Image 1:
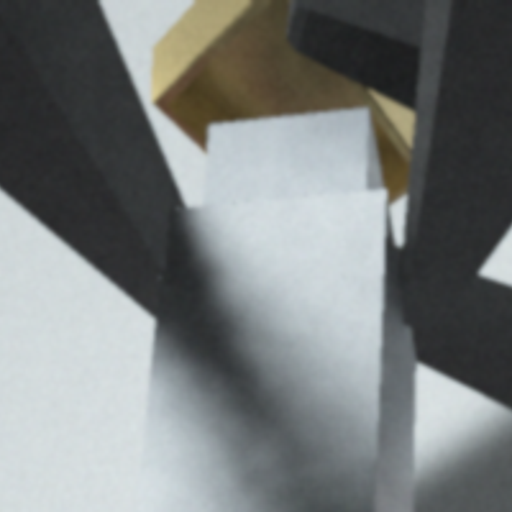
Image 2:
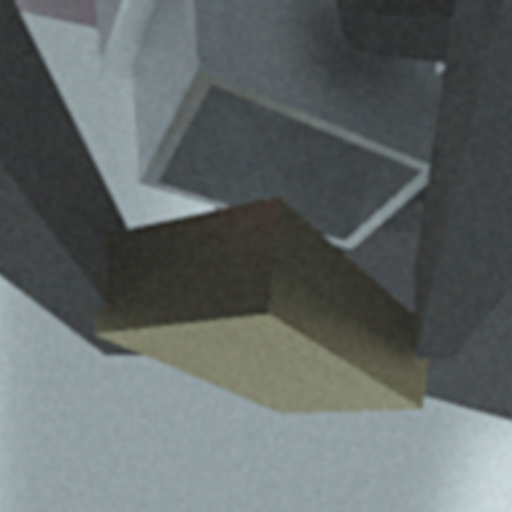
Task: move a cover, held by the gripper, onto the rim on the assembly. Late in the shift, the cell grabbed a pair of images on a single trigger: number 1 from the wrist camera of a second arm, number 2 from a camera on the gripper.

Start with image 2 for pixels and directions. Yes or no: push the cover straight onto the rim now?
No. Tilt the cover's rear end 8° to the right and 4° nearer to the camera, pivoting on its leading end. Turn it 27° anticlockwise, as seen from its rear end. Move the cover 1.6 mm to the right and 3.0 mm nearer to the camera. Then slide it straight on.
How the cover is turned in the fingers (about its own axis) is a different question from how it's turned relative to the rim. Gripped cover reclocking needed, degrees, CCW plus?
-31°
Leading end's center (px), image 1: (301, 144)
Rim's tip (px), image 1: (317, 211)
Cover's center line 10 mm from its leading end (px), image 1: (299, 101)
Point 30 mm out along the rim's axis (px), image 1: (325, 59)
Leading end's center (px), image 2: (284, 285)
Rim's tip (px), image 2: (290, 176)
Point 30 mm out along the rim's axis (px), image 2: (301, 398)
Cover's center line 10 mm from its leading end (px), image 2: (278, 357)
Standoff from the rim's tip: 13.2 mm
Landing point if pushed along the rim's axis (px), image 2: (279, 190)
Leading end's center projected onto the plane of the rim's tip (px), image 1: (297, 212)
